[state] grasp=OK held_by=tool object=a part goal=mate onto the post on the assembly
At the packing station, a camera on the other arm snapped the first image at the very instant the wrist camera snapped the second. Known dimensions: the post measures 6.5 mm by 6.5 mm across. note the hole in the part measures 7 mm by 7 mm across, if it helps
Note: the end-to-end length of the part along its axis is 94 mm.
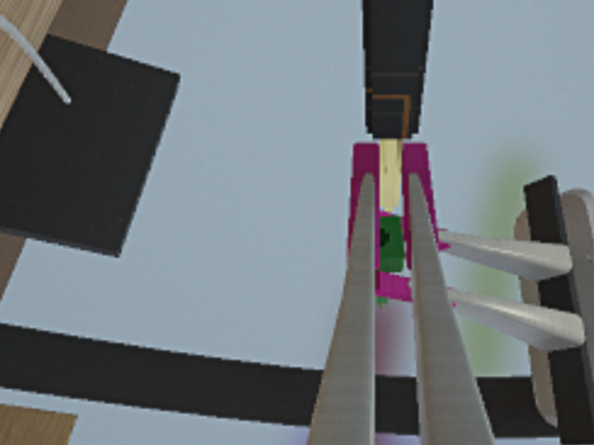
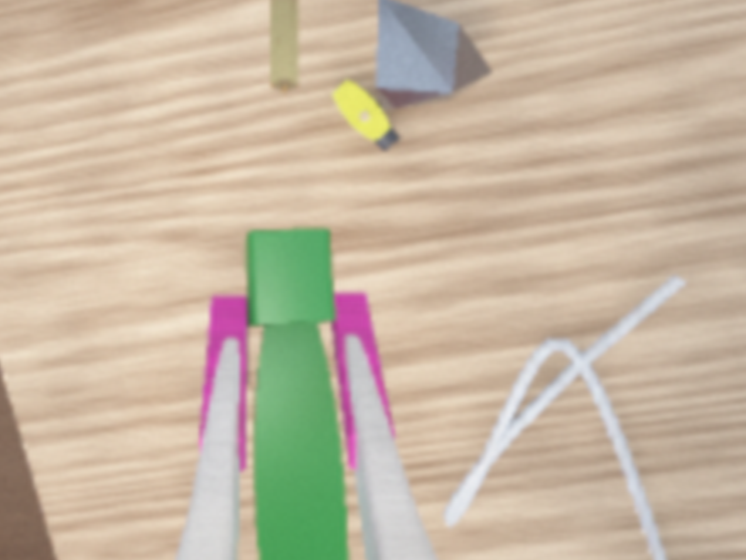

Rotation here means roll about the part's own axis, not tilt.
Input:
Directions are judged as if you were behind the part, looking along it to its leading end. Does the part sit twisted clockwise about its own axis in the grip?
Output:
yes

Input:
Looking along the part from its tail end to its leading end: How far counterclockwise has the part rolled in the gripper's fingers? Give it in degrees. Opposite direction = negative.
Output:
-5
